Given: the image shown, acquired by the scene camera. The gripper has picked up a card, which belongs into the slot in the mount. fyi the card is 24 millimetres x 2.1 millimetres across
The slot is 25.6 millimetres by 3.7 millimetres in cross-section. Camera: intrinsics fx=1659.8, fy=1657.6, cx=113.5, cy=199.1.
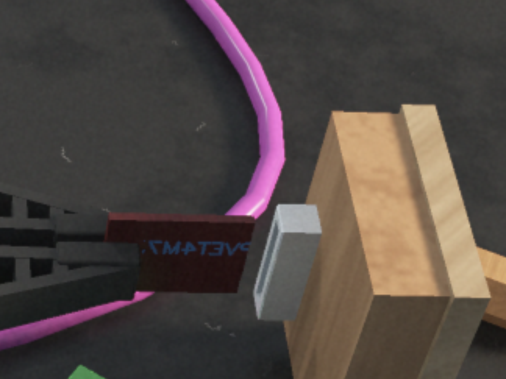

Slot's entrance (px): (266, 263)
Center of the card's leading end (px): (246, 255)
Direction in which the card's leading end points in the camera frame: [0.99, 0.02, 0.13]
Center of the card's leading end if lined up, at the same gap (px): (243, 262)
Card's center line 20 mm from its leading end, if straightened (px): (157, 253)
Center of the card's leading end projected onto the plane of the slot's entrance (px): (269, 255)
